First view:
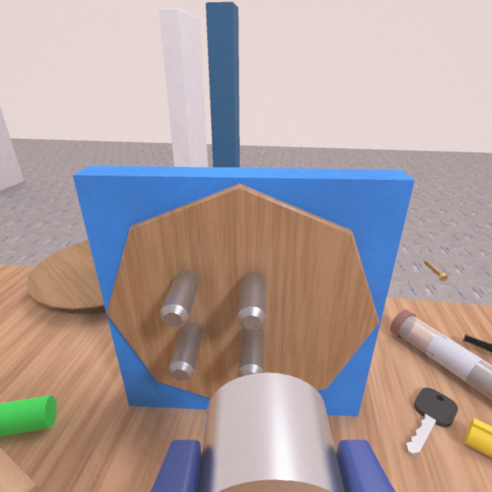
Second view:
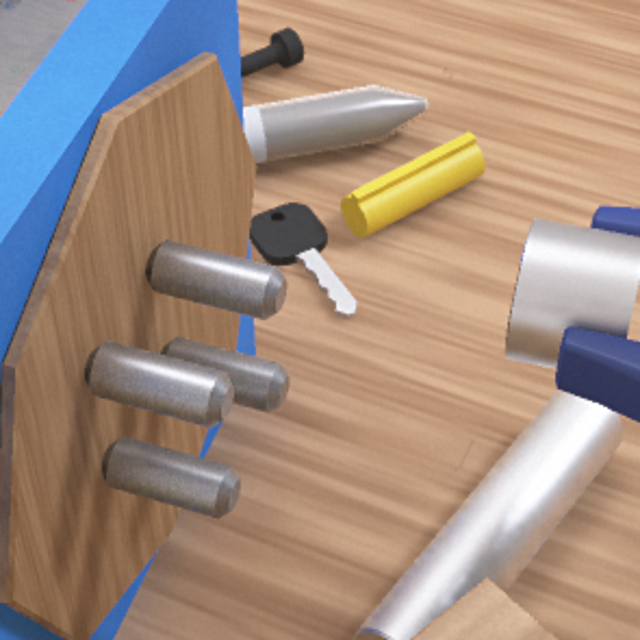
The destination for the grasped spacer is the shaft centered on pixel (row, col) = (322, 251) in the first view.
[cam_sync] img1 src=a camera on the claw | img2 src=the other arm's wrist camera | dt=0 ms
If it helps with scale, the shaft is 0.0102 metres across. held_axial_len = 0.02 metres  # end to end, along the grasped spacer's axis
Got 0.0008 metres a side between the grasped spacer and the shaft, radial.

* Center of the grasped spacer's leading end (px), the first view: (265, 413)
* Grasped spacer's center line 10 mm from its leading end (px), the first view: (268, 462)
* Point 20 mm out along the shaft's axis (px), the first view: (248, 368)
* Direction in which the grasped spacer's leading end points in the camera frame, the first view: [0.00, -0.46, 0.89]
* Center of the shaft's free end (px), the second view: (281, 296)
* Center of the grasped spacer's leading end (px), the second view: (520, 287)
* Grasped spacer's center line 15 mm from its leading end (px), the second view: (606, 305)
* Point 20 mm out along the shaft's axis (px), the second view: (384, 321)
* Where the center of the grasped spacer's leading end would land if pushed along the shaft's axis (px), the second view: (288, 232)
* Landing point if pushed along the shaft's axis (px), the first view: (265, 293)
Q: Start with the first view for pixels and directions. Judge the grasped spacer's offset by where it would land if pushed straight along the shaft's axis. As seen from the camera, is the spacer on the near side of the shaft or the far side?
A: near
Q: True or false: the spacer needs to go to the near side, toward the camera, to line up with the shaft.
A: False
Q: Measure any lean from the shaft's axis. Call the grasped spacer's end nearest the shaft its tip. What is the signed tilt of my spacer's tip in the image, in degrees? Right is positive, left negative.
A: -3°
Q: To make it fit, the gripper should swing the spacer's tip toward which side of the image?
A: Right
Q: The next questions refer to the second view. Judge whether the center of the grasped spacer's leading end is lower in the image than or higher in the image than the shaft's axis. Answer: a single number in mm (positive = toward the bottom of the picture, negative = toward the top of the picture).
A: -12
